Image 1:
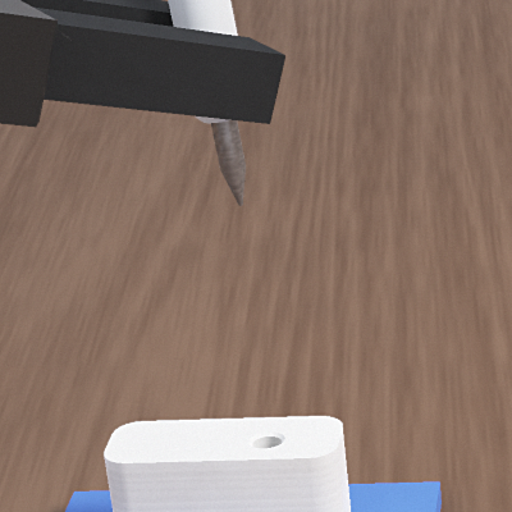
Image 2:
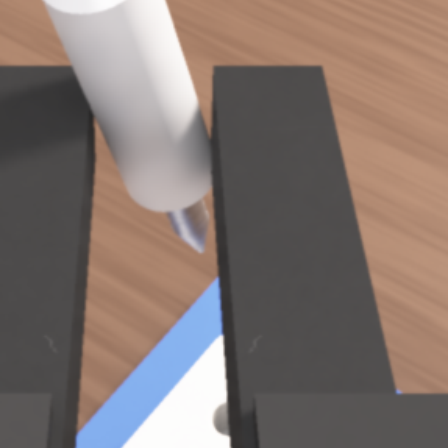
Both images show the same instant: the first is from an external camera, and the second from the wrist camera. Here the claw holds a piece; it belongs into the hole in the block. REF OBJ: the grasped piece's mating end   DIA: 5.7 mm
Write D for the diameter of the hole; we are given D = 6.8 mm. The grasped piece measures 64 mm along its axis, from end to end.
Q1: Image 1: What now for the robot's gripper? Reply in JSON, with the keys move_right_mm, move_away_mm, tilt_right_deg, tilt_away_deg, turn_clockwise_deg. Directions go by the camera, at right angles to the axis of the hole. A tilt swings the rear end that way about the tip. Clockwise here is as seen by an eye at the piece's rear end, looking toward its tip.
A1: {"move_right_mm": -0.3, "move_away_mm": -3.6, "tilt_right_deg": 5, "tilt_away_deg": -8, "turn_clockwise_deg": 0}
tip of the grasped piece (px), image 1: x=240, y=205
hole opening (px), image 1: x=266, y=440
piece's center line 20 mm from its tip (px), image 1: x=222, y=115
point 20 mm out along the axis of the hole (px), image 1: x=257, y=360
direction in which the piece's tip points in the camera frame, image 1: [0.16, 0.93, 0.34]
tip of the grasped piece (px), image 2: x=201, y=250
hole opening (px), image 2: x=229, y=417
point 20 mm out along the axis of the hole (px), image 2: x=227, y=369
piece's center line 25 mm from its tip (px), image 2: x=165, y=156
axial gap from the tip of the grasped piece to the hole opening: 0.0557 m
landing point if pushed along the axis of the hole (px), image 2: x=213, y=407
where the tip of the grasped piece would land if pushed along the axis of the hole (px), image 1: x=267, y=433

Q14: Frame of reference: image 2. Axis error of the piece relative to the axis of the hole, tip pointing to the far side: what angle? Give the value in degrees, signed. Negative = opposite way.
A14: 0
